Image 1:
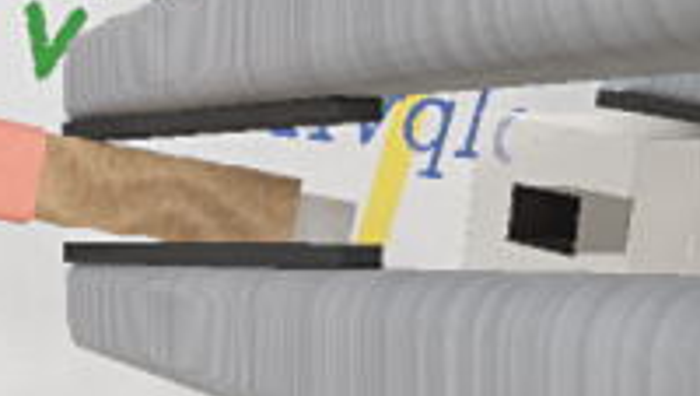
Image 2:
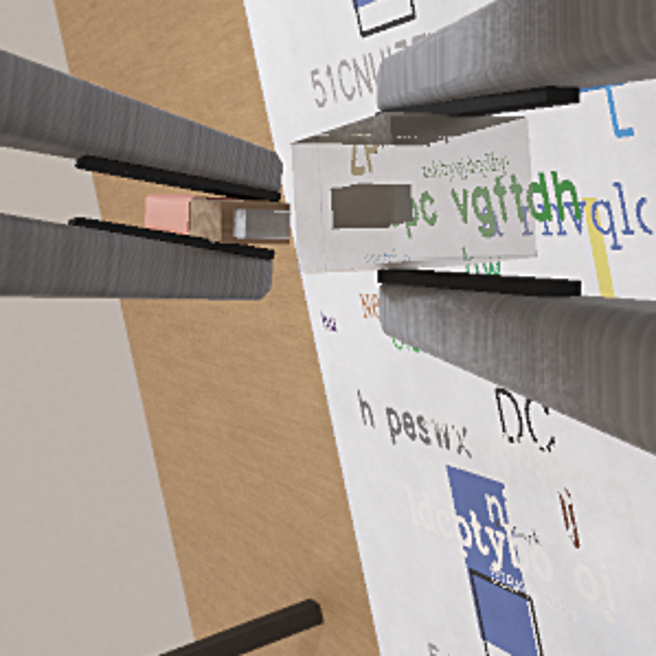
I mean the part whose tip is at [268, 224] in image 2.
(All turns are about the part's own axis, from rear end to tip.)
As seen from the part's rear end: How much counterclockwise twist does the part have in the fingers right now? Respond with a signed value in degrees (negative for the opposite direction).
-7

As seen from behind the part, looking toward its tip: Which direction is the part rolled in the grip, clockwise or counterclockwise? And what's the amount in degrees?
7° clockwise

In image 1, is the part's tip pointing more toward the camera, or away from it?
away
